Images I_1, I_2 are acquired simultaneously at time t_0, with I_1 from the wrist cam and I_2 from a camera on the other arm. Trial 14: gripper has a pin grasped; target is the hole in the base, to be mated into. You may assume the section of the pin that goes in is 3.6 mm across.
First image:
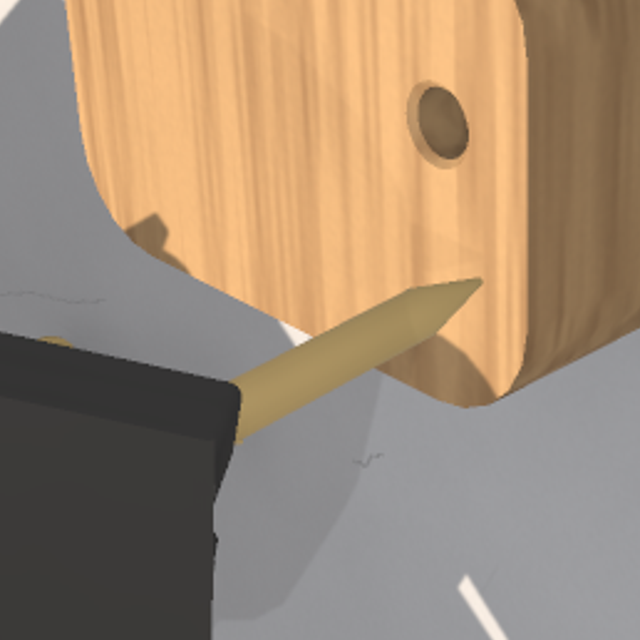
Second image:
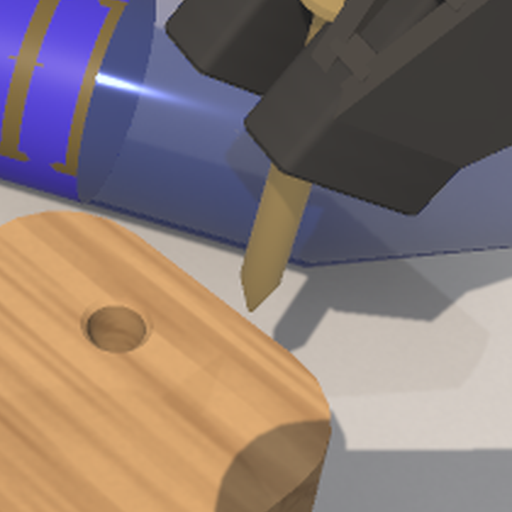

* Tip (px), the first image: (480, 280)
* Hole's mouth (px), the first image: (437, 125)
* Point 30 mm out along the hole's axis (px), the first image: (57, 246)
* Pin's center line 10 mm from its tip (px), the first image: (368, 340)
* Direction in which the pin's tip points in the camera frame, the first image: [0.66, -0.38, 0.65]
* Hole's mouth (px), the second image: (116, 324)
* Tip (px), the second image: (250, 310)
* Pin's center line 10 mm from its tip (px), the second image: (269, 246)
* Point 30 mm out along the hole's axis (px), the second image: (138, 92)
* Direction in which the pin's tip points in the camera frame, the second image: [0.03, 0.52, 0.85]
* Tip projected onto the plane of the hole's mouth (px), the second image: (246, 333)
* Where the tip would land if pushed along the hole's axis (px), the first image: (514, 266)
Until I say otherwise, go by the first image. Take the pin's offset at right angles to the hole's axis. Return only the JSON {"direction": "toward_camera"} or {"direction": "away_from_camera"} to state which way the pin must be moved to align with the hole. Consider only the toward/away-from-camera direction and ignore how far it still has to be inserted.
{"direction": "away_from_camera"}
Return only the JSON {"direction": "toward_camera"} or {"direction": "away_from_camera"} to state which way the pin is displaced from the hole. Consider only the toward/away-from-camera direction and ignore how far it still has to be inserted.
{"direction": "toward_camera"}
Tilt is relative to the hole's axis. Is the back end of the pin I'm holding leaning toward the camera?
No.
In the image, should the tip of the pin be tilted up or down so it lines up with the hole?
down
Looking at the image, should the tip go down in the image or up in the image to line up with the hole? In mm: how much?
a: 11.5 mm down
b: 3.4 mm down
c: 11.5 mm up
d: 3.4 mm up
c
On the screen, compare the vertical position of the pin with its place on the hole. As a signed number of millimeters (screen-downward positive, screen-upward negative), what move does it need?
-11.5 mm
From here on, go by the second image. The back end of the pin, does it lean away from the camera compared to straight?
No
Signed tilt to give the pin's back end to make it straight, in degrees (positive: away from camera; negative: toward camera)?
+6°
